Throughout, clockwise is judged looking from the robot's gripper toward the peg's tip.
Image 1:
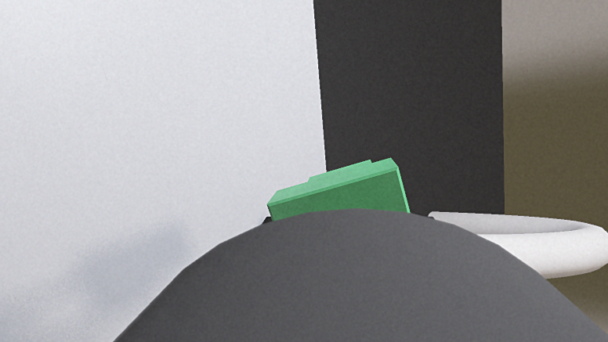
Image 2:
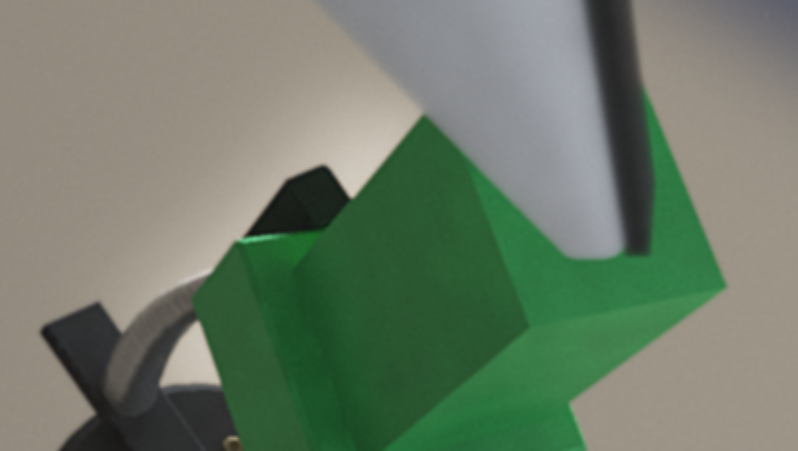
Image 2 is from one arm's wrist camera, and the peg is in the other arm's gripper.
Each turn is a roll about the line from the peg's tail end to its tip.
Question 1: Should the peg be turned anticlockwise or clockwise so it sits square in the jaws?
clockwise
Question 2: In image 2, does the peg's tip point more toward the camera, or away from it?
toward
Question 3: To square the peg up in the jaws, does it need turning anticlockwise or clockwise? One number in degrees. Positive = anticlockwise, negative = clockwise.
-16
